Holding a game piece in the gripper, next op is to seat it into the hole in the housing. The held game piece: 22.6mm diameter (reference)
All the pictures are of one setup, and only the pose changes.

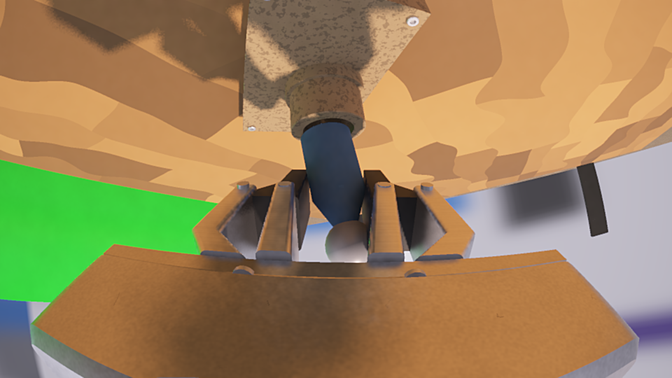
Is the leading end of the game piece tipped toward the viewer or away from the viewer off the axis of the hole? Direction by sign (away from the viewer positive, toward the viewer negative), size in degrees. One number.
5
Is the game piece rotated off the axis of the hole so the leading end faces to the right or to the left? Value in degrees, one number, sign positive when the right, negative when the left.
-7
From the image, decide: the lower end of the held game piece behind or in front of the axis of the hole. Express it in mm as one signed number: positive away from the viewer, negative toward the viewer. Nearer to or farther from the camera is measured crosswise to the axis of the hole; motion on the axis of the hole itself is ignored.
0.0

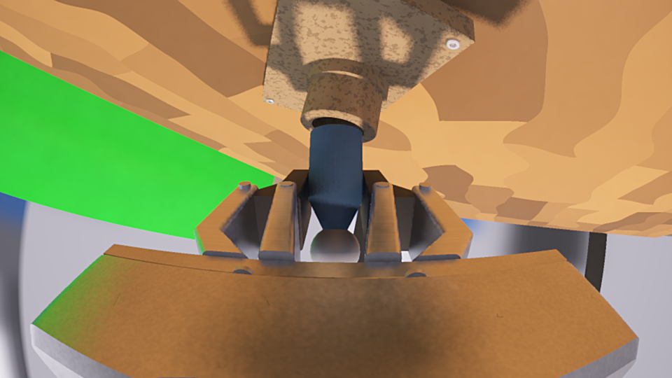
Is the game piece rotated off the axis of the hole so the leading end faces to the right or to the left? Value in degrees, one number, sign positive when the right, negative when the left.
-11
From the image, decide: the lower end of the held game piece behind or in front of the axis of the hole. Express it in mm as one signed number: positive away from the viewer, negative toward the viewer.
0.1

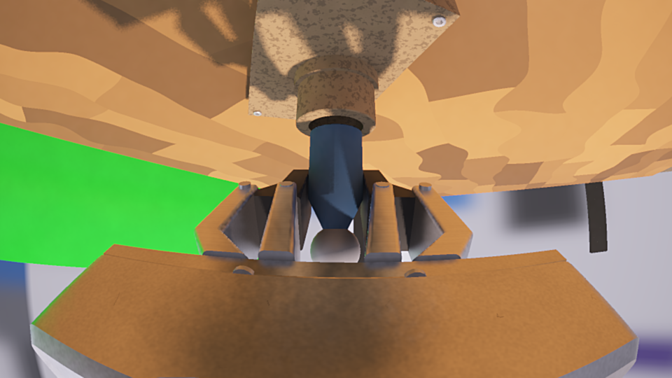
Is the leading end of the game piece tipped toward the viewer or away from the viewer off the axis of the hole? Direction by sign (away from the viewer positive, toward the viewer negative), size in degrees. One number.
0
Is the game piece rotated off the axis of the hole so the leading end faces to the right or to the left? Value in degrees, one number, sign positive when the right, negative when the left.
0
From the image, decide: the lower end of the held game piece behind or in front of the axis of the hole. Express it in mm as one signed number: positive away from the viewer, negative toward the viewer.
3.6

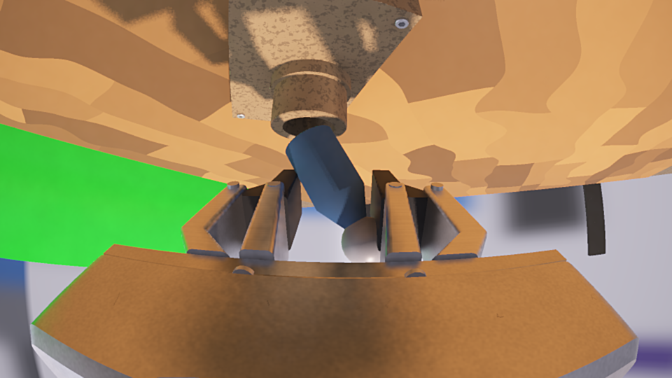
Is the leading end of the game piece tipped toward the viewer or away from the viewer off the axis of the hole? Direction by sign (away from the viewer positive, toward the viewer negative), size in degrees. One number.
6
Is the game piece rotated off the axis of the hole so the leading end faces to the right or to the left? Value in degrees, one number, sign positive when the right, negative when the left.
-29
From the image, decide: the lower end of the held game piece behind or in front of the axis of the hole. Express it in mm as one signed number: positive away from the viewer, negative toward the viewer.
0.0

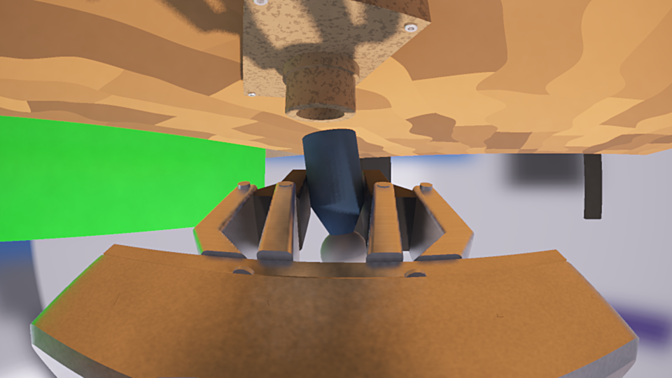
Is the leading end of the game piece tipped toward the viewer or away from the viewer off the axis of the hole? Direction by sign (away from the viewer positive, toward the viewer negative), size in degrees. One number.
0
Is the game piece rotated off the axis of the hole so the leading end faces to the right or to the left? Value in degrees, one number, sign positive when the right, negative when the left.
-8
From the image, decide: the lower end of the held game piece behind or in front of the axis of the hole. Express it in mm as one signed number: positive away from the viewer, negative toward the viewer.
-15.8
